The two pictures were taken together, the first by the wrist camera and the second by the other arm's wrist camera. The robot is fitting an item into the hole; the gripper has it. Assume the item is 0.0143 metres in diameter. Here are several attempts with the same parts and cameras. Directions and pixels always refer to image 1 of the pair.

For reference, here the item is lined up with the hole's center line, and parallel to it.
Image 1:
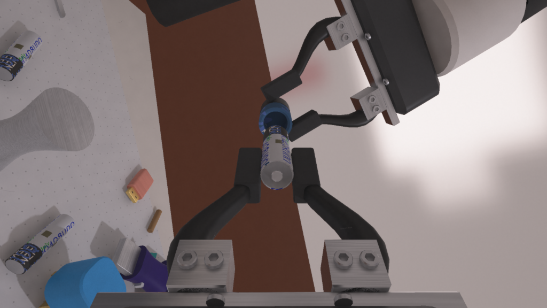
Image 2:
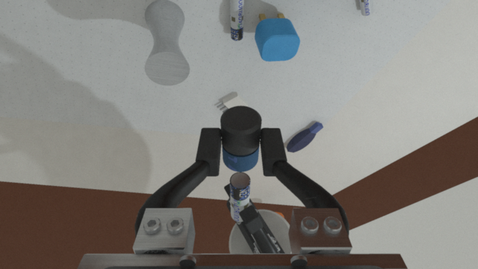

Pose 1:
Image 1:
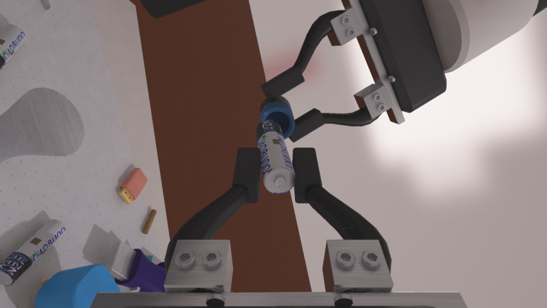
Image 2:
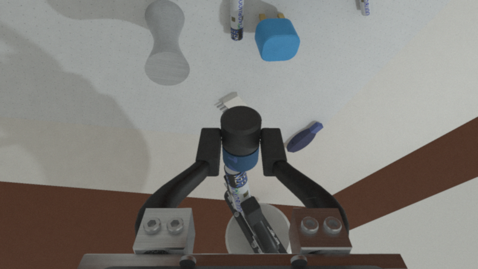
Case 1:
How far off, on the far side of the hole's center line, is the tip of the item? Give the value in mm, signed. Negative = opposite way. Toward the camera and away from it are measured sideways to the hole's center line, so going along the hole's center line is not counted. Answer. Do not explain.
-1.8
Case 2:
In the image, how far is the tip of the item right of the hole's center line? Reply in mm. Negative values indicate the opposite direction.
-5.6
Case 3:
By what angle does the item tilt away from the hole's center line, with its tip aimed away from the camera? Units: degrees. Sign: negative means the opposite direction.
-6.2
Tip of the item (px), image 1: [268, 131]
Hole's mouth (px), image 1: [277, 124]
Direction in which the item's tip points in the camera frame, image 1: [-0.12, -0.49, 0.87]
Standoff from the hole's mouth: 15.8 mm

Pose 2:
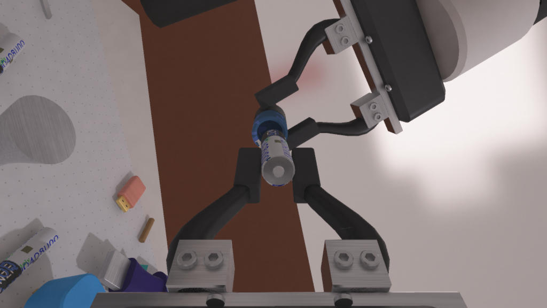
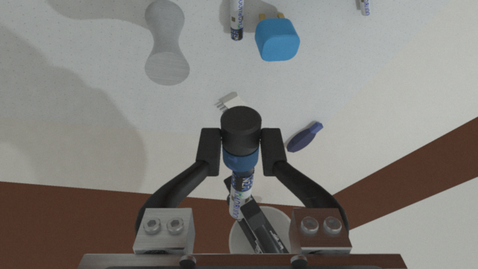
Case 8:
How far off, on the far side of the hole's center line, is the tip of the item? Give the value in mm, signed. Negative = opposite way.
1.2
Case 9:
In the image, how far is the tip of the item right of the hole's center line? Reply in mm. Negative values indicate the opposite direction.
2.1
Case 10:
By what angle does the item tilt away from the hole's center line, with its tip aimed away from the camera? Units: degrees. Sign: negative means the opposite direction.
5.3
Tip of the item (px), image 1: [273, 141]
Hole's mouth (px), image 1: [269, 133]
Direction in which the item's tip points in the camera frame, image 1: [-0.05, -0.28, 0.96]
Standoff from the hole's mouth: 10.3 mm

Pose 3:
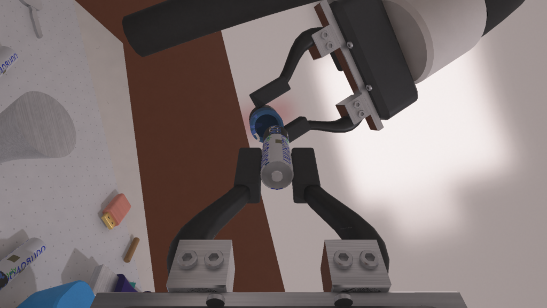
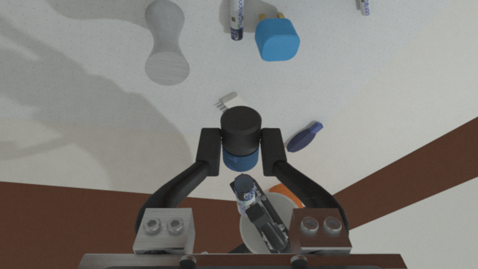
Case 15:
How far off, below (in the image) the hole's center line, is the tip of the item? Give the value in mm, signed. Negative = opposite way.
1.3
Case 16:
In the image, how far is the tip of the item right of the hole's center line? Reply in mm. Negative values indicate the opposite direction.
3.1
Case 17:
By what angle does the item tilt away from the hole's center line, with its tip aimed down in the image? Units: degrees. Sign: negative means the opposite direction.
-7.1
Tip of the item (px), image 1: [275, 136]
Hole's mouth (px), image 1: [266, 126]
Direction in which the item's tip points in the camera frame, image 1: [-0.01, -0.37, 0.93]
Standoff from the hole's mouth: 26.1 mm

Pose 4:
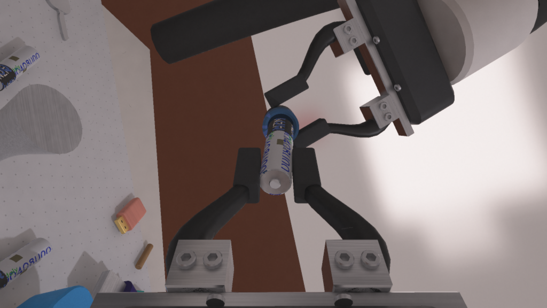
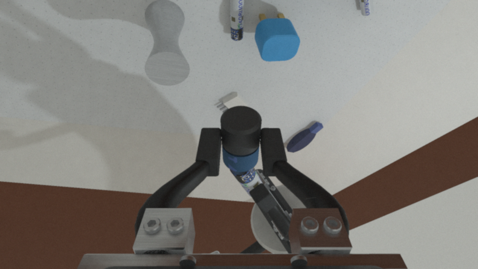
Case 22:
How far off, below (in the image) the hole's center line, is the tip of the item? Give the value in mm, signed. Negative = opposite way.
-0.2
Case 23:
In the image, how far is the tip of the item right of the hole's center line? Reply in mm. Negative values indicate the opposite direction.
-0.2
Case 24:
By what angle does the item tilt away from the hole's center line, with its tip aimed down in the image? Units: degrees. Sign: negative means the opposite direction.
-19.2
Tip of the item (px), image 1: [280, 129]
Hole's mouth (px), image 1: [280, 127]
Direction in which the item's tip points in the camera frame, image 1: [0.07, -0.52, 0.85]
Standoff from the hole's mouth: 8.6 mm

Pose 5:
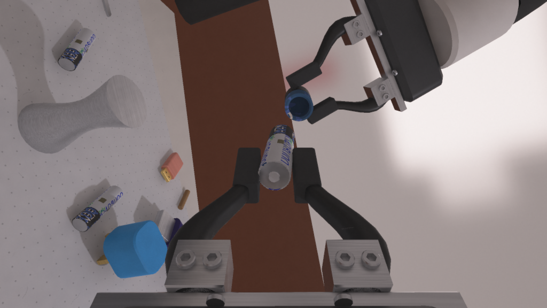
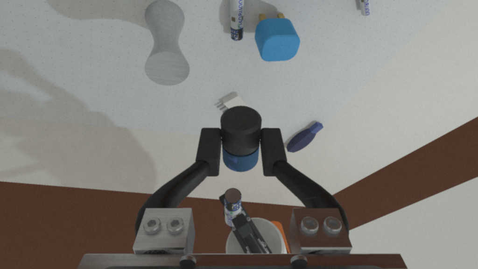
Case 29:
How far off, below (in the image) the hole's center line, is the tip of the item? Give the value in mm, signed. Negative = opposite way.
0.3
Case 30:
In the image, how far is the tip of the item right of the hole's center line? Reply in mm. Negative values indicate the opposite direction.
-12.4
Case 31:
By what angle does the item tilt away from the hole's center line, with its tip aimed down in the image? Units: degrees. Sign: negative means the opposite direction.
-0.6
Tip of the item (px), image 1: [282, 136]
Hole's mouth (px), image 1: [299, 107]
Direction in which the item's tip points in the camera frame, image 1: [0.09, -0.39, 0.92]
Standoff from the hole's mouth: 66.0 mm
